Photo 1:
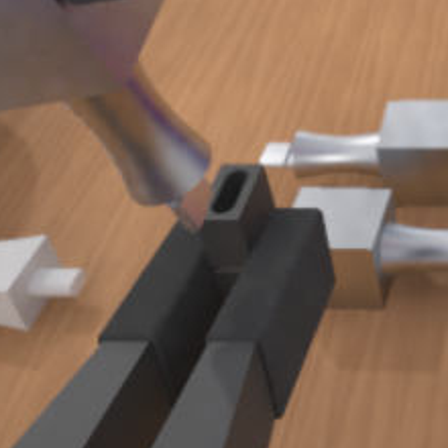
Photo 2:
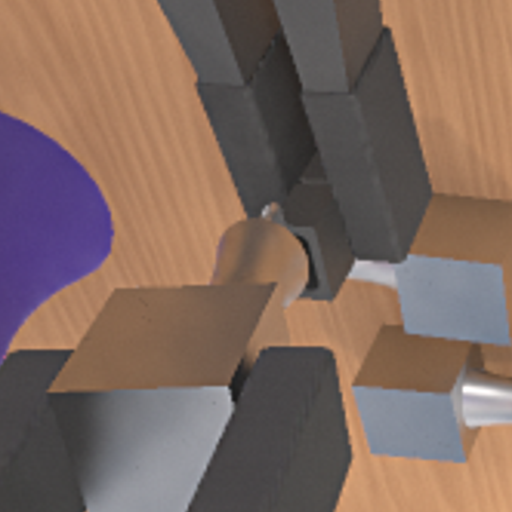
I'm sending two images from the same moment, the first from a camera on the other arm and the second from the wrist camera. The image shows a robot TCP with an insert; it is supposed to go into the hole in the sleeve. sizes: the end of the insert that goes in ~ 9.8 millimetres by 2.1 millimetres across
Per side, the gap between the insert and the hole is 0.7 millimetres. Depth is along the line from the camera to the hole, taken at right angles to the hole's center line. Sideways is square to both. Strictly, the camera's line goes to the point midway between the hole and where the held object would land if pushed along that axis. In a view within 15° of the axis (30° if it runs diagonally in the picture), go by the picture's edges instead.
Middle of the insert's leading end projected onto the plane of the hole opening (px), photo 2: (290, 212)
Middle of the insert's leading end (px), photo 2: (279, 230)
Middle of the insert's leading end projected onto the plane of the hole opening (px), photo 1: (208, 230)
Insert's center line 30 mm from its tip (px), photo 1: (93, 68)
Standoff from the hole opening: 4 mm
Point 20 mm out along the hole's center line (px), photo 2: (250, 349)
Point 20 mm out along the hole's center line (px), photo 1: (197, 91)
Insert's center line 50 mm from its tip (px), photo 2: (177, 432)

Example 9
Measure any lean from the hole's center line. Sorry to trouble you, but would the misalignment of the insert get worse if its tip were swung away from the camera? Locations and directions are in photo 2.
Yes

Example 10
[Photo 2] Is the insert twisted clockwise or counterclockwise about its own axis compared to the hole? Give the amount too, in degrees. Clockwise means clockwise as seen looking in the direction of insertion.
Counterclockwise, 2°

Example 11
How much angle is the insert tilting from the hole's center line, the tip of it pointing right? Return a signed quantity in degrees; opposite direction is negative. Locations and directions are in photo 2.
-3

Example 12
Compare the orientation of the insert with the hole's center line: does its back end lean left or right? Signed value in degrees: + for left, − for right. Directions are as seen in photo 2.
-3
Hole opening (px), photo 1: (229, 190)

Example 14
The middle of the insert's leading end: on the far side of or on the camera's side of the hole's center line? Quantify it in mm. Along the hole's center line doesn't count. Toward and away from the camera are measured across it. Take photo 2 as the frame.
Camera's side, 8 mm

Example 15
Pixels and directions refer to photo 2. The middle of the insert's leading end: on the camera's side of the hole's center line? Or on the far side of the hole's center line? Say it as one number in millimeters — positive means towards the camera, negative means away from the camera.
8
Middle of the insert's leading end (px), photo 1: (201, 210)
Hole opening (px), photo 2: (302, 263)
